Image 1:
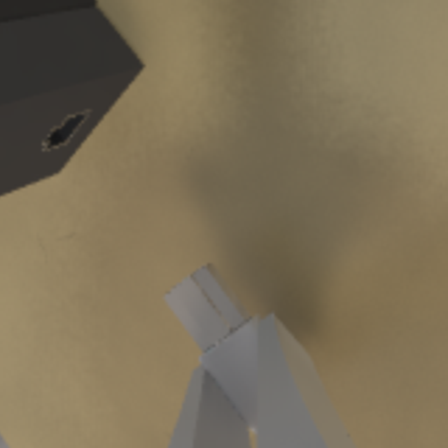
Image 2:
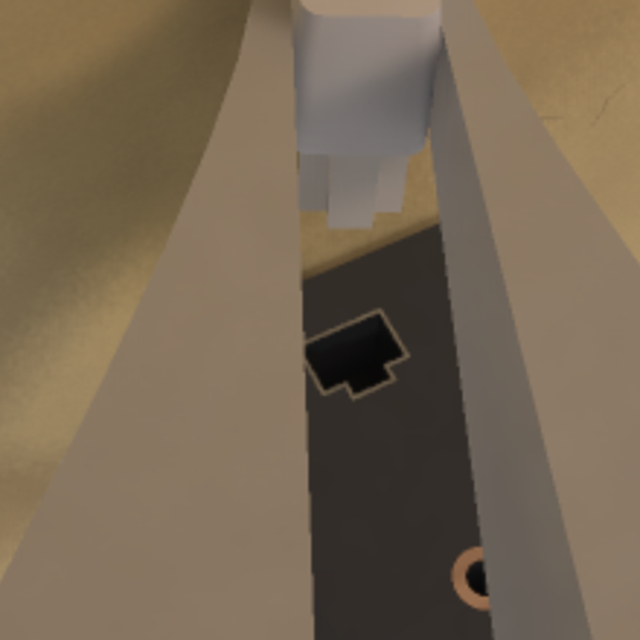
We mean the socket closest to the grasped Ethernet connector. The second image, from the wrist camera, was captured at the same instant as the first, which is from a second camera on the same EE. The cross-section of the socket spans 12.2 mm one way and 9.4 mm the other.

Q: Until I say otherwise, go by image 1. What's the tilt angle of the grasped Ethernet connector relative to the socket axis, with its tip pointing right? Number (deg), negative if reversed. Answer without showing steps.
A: 0.0

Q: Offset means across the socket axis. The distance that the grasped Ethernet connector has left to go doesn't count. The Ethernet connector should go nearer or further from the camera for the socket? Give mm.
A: Further, 4.3 mm.

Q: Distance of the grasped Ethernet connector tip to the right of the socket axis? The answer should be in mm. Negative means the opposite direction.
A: 1.9

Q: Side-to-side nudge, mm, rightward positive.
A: -1.9 mm

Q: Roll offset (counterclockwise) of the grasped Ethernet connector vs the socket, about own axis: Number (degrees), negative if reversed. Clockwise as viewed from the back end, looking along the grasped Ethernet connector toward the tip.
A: -26.8

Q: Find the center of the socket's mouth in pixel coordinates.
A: (66, 130)

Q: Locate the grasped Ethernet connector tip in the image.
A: (187, 279)

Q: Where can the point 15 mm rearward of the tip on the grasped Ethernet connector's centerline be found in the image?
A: (228, 335)

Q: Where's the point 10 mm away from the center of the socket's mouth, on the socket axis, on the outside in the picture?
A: (91, 163)

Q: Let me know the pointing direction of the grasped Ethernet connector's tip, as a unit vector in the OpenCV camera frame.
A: [-0.59, -0.81, 0.03]

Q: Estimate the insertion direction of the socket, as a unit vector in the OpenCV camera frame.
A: [-0.59, -0.81, 0.03]

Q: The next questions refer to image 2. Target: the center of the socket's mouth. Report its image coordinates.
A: (352, 351)

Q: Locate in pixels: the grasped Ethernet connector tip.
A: (348, 187)

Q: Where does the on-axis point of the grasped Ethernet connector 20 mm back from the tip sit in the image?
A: (358, 79)

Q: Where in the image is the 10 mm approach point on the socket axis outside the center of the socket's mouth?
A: (356, 313)

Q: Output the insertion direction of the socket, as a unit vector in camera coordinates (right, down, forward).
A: [0.00, 0.66, 0.75]

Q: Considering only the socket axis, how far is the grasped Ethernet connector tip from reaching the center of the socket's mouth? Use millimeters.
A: 44.6 mm

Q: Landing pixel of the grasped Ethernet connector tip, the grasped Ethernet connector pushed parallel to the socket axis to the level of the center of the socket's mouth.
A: (330, 375)

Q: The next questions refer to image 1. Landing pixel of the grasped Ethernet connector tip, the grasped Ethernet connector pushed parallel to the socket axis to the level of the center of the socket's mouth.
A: (69, 120)
